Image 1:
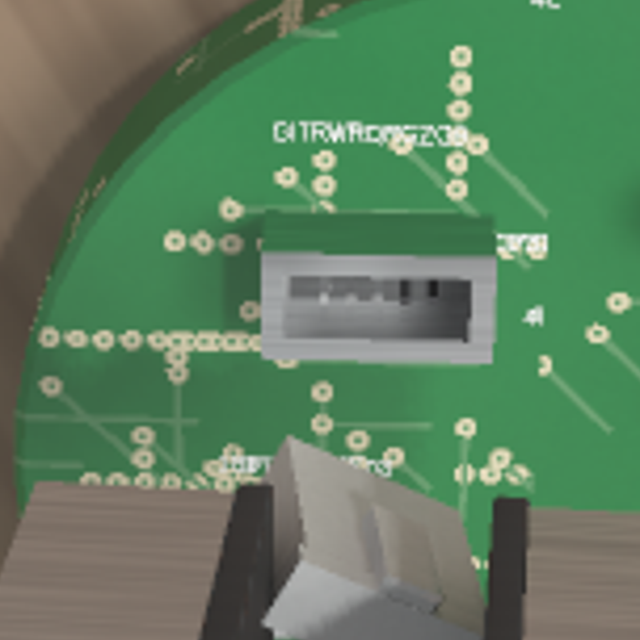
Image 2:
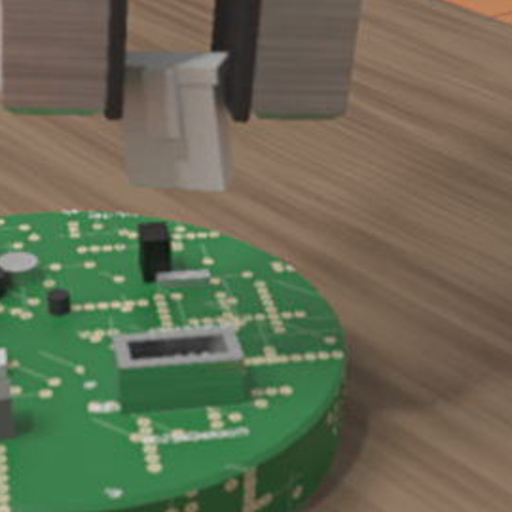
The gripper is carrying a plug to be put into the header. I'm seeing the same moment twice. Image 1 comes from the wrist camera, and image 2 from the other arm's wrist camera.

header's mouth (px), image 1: (377, 308)
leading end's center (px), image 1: (357, 497)
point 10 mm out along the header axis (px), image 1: (376, 371)
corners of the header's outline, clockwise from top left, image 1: (284, 275), (472, 279), (469, 342), (284, 337)
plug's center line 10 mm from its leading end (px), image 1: (374, 577)
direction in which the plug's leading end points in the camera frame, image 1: [-0.12, -0.46, 0.88]
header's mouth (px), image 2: (177, 347)
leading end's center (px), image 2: (182, 183)
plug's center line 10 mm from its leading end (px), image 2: (173, 110)
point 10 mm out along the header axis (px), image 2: (177, 283)
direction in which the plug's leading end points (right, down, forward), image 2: [0.08, 0.82, 0.57]
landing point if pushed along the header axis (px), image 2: (181, 337)
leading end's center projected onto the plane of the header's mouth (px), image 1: (363, 338)
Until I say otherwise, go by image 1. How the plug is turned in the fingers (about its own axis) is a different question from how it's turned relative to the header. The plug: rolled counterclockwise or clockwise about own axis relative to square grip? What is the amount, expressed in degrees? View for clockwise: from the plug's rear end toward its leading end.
29 deg clockwise
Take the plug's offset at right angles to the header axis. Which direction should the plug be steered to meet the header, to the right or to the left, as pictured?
It should be steered to the right.
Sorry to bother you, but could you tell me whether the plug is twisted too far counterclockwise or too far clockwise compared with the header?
Clockwise
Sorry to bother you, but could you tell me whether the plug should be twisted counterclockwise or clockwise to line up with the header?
Counterclockwise
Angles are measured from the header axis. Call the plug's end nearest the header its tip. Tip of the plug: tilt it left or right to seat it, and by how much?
Right by 7°
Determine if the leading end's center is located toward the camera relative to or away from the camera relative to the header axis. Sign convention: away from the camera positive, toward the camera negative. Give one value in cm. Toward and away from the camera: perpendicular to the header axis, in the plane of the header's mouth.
0.25
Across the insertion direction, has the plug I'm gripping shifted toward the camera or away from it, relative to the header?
It has shifted away from the camera.
